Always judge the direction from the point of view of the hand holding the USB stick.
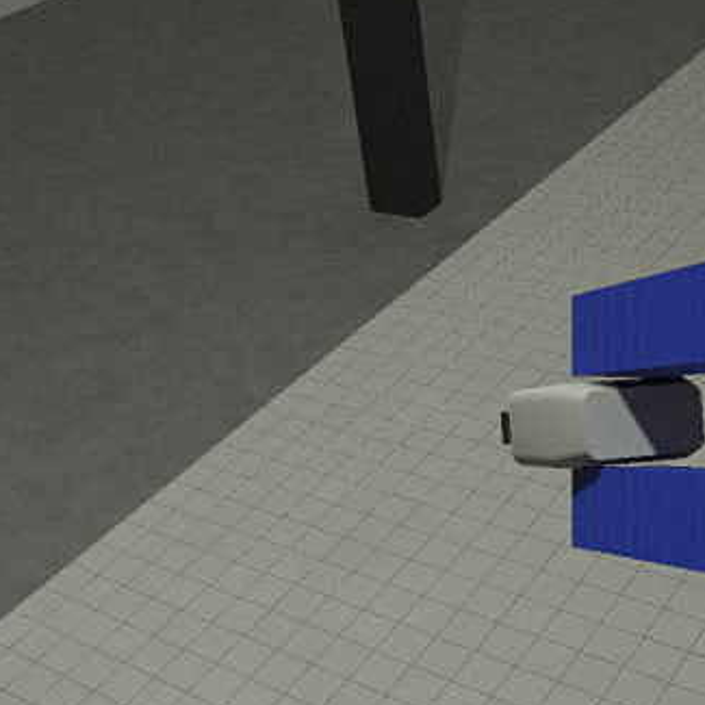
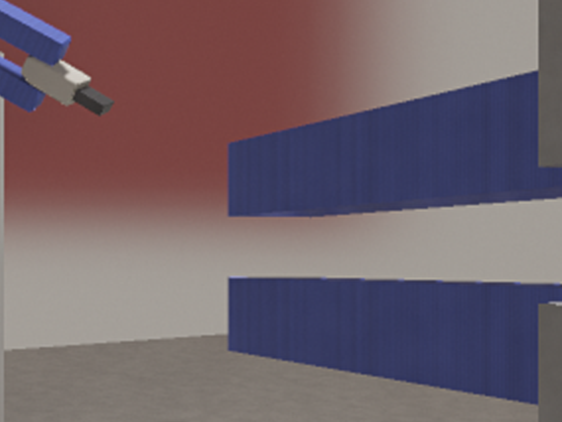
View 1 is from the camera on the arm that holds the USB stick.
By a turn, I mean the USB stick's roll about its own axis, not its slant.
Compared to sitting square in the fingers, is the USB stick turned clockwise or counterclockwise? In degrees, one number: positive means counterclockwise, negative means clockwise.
4.8
